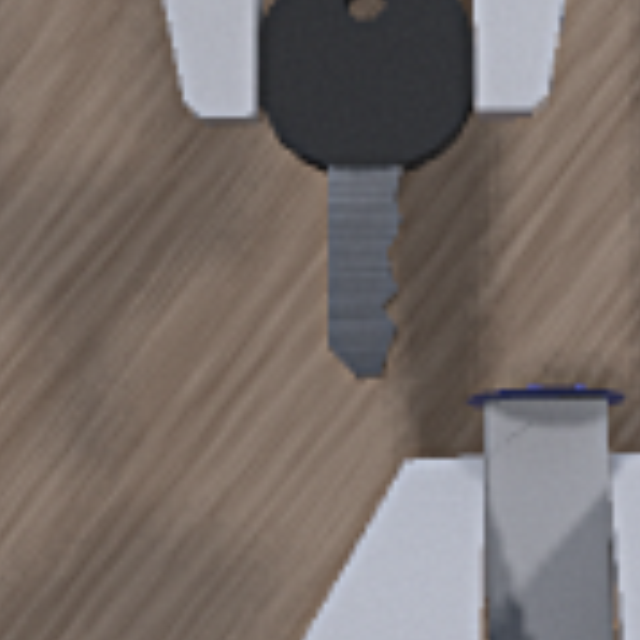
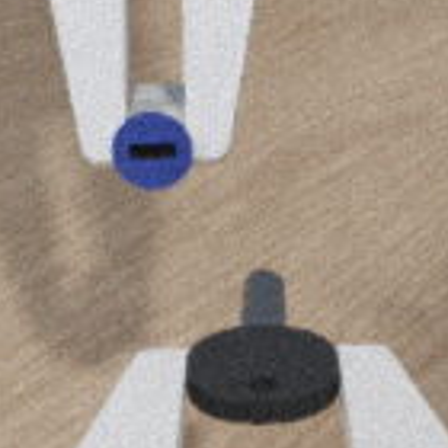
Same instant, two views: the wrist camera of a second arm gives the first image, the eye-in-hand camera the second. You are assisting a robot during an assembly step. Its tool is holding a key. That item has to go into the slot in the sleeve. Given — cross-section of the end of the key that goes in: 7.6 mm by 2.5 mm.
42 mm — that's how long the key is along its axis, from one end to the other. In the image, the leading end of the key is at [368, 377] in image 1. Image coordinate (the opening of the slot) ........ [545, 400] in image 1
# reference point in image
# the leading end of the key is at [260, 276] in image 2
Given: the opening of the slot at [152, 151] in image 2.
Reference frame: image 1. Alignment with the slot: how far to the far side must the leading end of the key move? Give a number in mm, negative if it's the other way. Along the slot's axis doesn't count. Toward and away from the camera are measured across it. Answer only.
-21.3
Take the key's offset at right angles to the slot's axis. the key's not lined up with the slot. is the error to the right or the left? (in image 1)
to the left
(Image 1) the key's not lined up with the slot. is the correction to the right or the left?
to the right
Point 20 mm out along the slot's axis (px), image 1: [540, 174]
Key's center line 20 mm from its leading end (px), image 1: [367, 177]
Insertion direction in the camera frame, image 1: [0.02, 0.98, -0.19]
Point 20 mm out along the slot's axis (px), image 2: [142, 196]
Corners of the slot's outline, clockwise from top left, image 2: [128, 144], [176, 142], [177, 158], [129, 160]
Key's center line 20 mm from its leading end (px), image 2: [261, 333]
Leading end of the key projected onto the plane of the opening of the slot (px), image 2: [260, 261]
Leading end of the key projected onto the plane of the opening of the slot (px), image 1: [369, 436]
